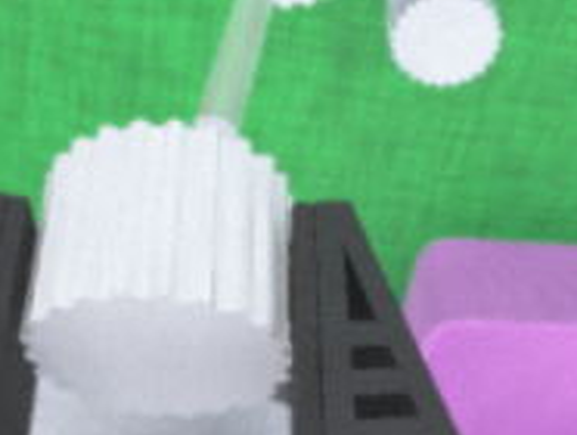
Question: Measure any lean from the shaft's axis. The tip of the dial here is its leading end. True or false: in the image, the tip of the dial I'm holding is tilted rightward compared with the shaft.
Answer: False

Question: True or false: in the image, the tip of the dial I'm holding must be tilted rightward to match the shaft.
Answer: True

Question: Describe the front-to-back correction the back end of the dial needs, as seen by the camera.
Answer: Leaning toward the camera

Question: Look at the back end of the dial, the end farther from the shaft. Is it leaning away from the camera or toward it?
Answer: Away

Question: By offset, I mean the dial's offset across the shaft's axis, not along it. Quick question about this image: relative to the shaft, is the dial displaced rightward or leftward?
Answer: It's displaced leftward.

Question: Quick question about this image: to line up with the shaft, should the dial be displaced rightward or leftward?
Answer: It should be displaced rightward.

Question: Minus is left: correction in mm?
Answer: 2.8 mm
